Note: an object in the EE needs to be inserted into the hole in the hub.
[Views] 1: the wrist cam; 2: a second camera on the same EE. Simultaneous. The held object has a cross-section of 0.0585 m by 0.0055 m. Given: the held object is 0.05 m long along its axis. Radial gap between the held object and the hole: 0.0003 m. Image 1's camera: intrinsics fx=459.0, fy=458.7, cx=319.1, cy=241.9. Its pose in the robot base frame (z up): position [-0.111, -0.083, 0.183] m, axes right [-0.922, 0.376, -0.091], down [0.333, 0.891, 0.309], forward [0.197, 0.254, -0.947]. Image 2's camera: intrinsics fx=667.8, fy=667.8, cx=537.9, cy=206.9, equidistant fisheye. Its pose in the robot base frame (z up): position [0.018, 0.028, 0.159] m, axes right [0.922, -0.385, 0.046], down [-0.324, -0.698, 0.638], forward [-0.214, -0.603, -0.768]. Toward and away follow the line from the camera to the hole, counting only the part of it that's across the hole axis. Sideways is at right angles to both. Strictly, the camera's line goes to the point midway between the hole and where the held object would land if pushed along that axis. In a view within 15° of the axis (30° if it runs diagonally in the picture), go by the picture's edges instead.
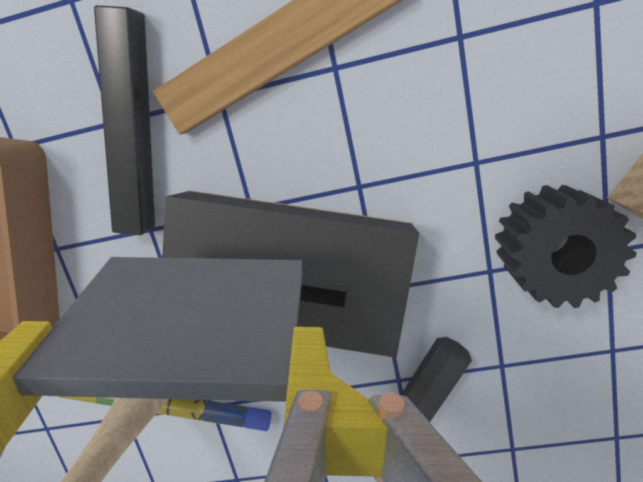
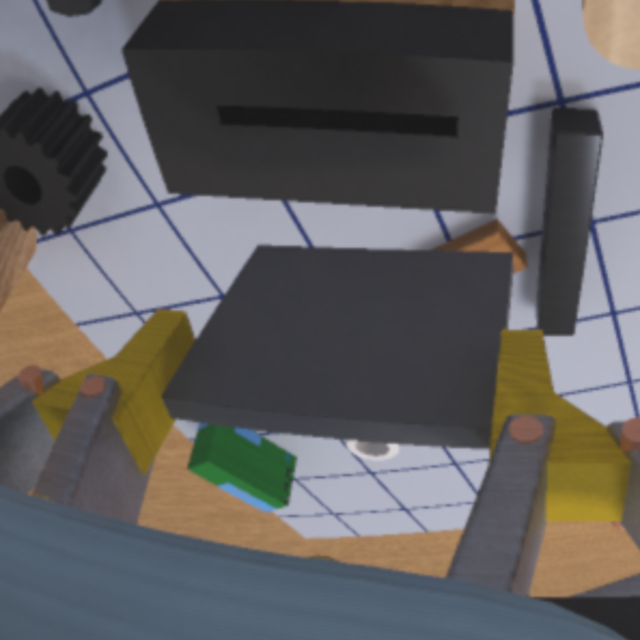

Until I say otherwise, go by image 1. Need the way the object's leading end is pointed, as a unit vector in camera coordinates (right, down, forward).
[0.02, -0.48, 0.88]

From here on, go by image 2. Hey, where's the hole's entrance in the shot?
(333, 120)

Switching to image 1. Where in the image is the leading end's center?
(207, 265)

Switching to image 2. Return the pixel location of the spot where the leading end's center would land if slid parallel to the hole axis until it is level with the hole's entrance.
(396, 166)

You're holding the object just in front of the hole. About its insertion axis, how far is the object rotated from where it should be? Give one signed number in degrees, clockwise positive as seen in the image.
-6°

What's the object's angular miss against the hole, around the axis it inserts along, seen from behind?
6 degrees counterclockwise

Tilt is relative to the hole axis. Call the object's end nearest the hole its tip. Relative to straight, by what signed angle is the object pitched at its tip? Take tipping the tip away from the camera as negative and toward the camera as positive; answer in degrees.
-16°

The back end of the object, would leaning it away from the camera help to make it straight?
Yes

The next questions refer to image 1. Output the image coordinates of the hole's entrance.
(267, 288)

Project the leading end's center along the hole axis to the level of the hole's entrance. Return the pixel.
(232, 246)

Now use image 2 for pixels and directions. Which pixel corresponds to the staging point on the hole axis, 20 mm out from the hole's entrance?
(316, 179)

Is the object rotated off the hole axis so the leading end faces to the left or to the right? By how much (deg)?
Right, 9°

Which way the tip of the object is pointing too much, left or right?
It points too much to the right.

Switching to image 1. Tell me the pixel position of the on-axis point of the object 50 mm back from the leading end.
(151, 389)

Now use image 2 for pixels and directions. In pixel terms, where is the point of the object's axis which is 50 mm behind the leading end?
(317, 426)

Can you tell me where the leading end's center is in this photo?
(380, 258)

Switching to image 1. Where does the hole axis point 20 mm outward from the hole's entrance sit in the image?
(256, 305)

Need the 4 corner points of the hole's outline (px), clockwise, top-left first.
(191, 268), (346, 292), (344, 307), (190, 283)

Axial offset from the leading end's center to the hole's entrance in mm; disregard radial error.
29.5 mm

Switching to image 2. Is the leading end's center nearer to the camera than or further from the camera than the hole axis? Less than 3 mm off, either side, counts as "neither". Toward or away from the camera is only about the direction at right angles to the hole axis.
Further

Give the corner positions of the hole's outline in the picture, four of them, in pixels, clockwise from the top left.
(216, 106), (457, 117), (456, 137), (221, 125)
